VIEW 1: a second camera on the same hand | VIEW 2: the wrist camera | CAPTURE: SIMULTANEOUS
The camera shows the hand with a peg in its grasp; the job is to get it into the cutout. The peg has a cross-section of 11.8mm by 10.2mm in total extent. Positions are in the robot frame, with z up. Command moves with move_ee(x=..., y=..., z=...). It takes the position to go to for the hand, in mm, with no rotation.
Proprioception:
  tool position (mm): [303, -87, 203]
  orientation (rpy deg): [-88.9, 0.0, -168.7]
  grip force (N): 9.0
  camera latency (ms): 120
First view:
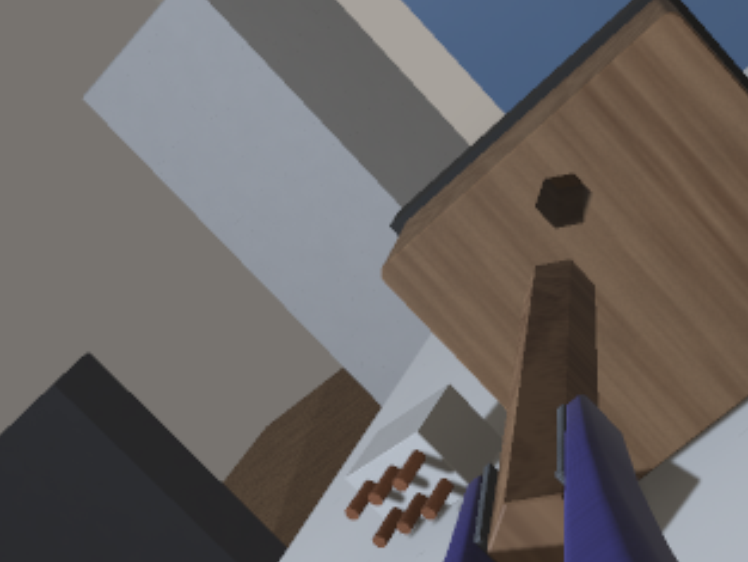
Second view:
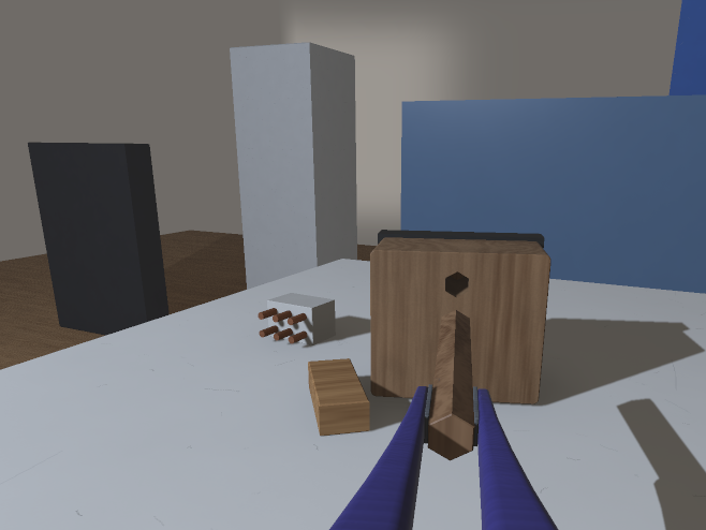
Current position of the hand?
[303, -87, 203]
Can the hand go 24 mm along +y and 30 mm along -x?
move_ee(x=273, y=-63, z=203)
